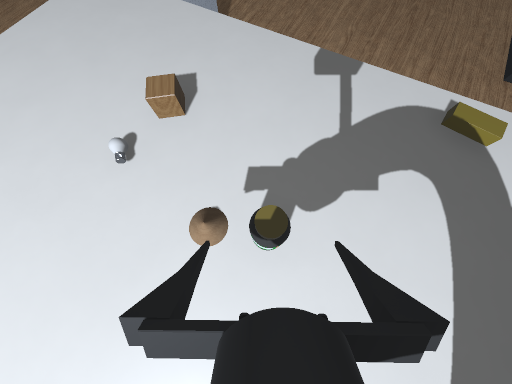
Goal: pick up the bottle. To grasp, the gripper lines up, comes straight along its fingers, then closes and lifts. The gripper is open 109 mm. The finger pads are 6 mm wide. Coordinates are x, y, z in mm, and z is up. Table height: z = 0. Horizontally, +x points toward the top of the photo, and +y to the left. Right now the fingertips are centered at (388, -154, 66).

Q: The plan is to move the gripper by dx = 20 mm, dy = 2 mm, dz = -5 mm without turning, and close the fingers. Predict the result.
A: It's held firmly, and lifts cleanly.
